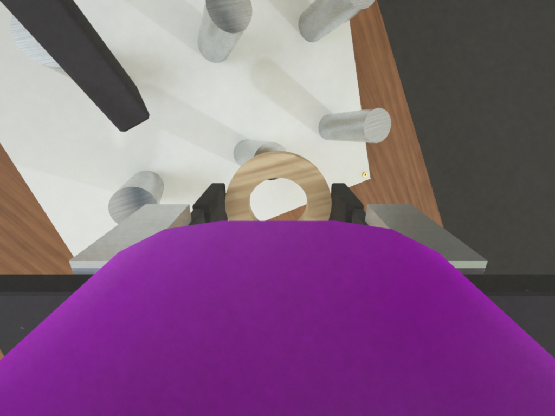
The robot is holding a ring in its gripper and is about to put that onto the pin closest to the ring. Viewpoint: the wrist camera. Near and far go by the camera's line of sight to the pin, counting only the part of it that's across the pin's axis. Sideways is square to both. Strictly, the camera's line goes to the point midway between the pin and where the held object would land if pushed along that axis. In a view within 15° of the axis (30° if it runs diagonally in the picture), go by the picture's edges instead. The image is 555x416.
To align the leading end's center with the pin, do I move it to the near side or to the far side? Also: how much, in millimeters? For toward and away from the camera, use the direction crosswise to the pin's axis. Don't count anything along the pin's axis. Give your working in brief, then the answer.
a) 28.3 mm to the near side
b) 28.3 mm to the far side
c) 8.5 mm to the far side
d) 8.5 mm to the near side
Leading end at (278, 201), pin at (271, 161)
Gap along the axis ≈ 10.5 mm
Pushed straight on, it lands at (271, 196)
Its miss has a component of 15.5 px to the far side
Scale that way ≈ 1.83 px/mm
Offset = 15.5 / 1.83 = 8.5 mm
So: d
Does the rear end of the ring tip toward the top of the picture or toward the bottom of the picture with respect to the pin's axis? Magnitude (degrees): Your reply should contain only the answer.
down, 14°
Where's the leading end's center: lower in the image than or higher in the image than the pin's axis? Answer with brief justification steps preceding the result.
Leading end at (278, 201), pin at (271, 161)
Gap along the axis ≈ 10.5 mm
Pushed straight on, it lands at (271, 196)
Its miss has a component of 31.5 px toward the bottom of the picture
Scale that way ≈ 1.97 px/mm
Offset = 31.5 / 1.97 = 16.0 mm
So: lower
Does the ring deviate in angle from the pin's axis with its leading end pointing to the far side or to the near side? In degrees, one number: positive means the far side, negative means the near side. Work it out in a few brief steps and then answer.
Leading end at (278, 201)
10 mm back along its center line: (278, 209)
If it were straight, that would be at (286, 207)
The difference has a component of 5.2 px to the near side
At about 2.01 px/mm, that's 5.2 / 2.01 = 2.6 mm
Its rear end leans asin(2.6 / 10) = 15° that way, so its leading end points to the far side
So: 15
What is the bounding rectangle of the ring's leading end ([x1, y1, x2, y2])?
[227, 151, 328, 245]
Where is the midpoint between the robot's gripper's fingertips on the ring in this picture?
(278, 202)
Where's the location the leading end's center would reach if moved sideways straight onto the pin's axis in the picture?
(279, 163)
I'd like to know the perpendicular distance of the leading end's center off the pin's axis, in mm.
18.1 mm
